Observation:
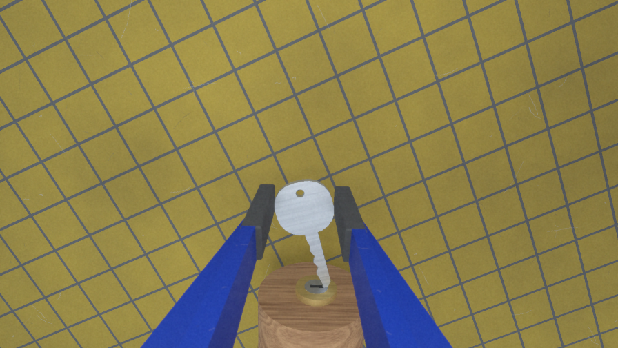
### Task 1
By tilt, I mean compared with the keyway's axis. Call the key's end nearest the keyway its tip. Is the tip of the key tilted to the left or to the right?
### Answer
The tip is tilted to the right.
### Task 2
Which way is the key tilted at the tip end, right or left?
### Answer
Right
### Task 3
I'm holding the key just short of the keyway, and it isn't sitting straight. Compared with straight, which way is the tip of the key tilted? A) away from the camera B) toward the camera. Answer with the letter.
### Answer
A
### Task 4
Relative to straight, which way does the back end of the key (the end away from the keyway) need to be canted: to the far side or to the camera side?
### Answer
Far side
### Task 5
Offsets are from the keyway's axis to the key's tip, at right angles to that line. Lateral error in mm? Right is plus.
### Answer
4.9 mm
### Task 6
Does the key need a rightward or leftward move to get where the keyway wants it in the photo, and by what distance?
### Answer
Leftward, 4.9 mm
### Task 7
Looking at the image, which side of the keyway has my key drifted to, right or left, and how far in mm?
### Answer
Right, 4.9 mm
